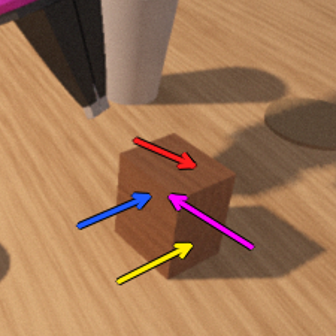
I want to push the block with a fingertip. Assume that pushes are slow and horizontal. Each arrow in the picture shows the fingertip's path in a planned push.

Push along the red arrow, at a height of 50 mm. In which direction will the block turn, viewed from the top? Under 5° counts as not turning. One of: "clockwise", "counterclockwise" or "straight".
clockwise
